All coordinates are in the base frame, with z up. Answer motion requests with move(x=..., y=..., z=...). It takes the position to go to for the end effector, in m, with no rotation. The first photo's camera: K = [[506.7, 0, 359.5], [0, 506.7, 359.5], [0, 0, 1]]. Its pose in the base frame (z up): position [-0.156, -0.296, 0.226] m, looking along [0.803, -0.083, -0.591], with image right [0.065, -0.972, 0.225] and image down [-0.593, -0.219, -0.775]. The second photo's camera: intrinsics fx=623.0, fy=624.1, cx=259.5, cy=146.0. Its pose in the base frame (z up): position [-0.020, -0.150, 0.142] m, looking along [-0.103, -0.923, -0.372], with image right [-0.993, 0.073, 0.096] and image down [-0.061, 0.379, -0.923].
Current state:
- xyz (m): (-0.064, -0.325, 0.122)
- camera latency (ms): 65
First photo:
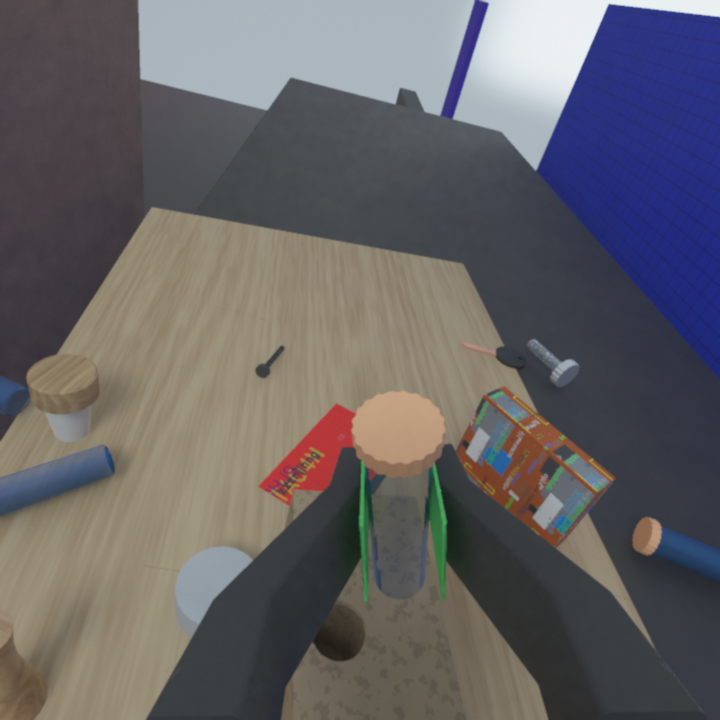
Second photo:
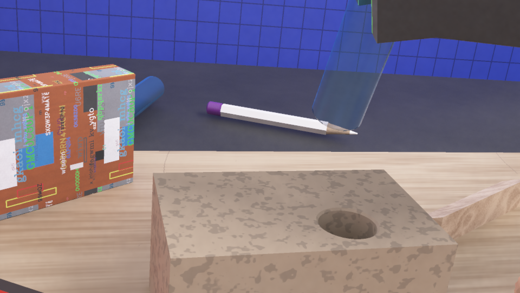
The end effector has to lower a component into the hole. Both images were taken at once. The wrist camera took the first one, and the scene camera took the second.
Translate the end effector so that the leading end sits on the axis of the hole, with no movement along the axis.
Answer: move(x=-0.070, y=-0.312, z=0.122)

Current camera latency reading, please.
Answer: 65 ms

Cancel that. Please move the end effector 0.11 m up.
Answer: move(x=-0.064, y=-0.325, z=0.232)
